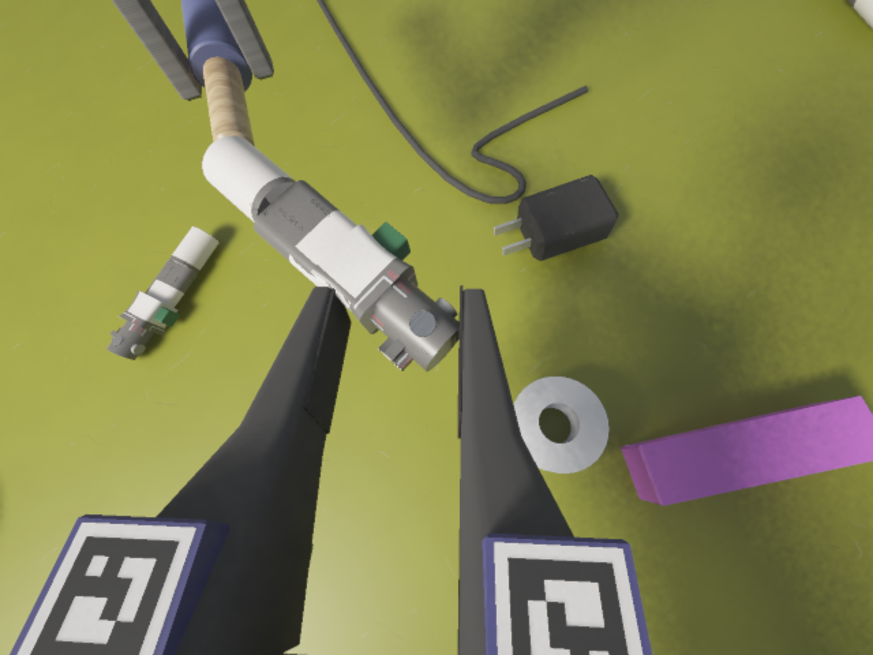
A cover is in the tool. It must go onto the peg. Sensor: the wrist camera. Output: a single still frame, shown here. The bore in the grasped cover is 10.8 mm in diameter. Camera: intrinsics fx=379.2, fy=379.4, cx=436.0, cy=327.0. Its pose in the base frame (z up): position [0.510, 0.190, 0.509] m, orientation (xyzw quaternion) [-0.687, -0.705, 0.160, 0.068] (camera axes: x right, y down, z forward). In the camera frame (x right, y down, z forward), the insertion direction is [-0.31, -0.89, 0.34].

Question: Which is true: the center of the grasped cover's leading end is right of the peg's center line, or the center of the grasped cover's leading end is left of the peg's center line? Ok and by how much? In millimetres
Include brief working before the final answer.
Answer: Leading end at [229, 162], peg at [235, 150]
Gap along the axis ≈ 6.0 mm
Pushed straight on, it lands at [227, 146]
Its miss has a component of 7.8 px left
Scale that way ≈ 3.97 px/mm
Offset = 7.8 / 3.97 = 2.0 mm
=> 2.0 mm left
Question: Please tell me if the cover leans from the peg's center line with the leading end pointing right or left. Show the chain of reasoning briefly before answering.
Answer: Leading end at [229, 162]
50 mm back along its center line: [356, 272]
If it were straight, that would be at [255, 323]
The difference has a component of 106.2 px right
At about 4.37 px/mm, that's 106.2 / 4.37 = 24.3 mm
Its rear end leans asin(24.3 / 50) = 29° that way, so its leading end points left
=> left
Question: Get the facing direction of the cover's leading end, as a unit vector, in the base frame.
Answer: [-0.63, -0.77, 0.10]
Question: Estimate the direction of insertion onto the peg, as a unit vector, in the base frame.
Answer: [-0.94, -0.35, 0.00]
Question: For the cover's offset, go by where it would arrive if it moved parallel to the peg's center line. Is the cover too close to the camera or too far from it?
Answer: Too close
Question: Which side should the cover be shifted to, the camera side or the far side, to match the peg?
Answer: The far side, 1.1 mm.
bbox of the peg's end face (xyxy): [219, 138, 251, 161]
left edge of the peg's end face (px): [219, 149]
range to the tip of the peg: 13.2 cm
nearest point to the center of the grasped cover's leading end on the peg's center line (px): [238, 166]
